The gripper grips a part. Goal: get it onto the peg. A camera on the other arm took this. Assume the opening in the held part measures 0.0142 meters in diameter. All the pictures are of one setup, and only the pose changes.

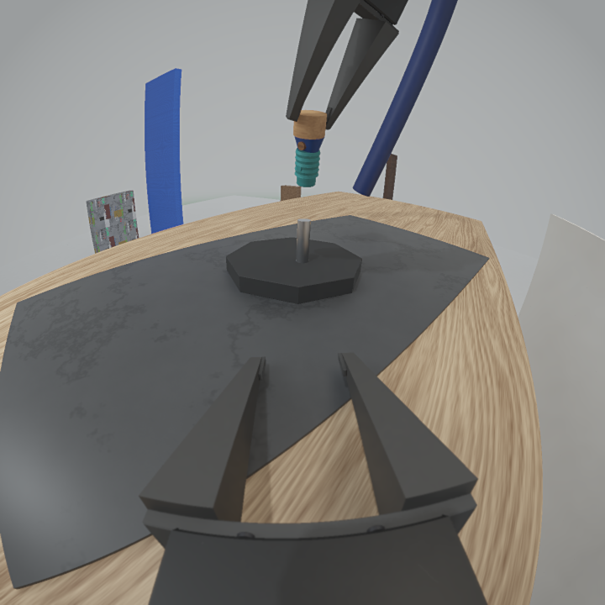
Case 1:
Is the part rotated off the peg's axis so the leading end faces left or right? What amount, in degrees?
1 deg left
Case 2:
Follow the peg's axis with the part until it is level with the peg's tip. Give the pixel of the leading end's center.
[304, 220]

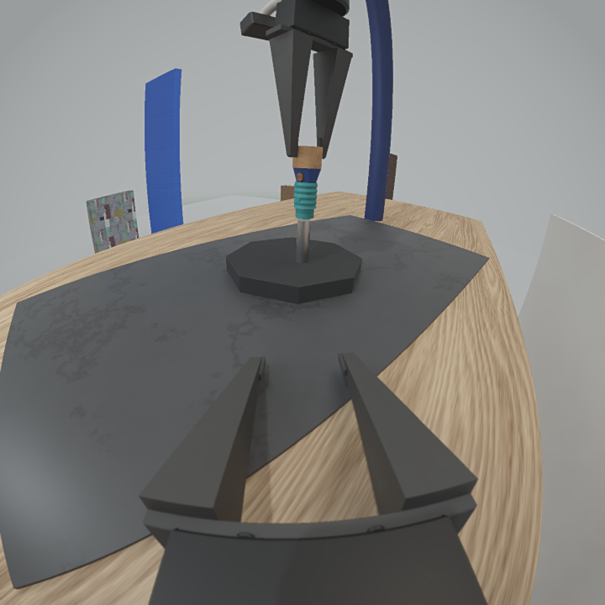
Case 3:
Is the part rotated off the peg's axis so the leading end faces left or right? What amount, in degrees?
0 deg
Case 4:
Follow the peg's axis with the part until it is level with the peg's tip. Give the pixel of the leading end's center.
[304, 220]

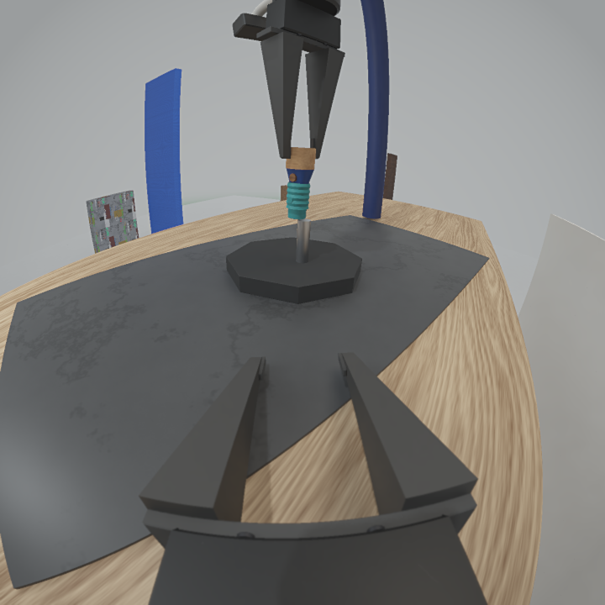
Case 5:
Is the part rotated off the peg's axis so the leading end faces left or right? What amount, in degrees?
1 deg left
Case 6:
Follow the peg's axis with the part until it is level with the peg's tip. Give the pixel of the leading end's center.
[296, 218]

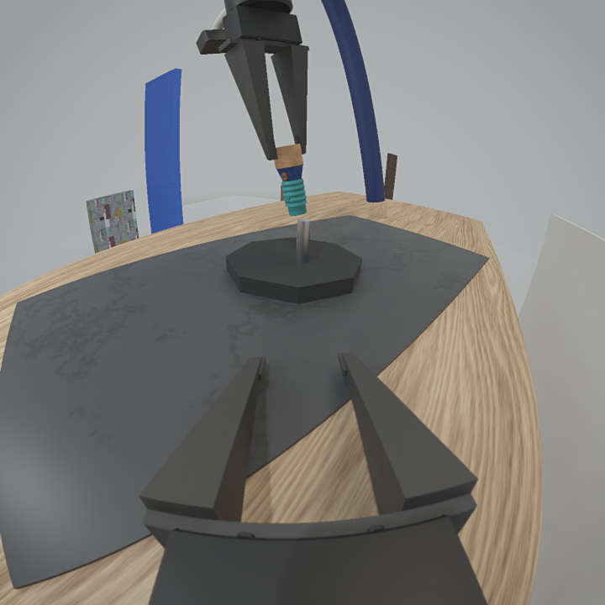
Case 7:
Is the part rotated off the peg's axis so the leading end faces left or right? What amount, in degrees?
12 deg right
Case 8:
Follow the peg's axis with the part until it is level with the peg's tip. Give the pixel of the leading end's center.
[297, 217]

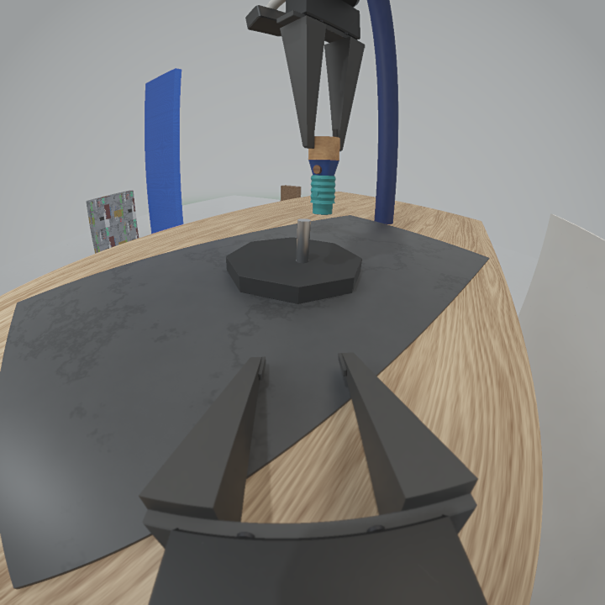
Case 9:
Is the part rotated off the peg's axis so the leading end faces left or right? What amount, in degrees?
2 deg right
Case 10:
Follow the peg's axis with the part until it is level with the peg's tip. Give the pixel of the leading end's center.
[321, 225]
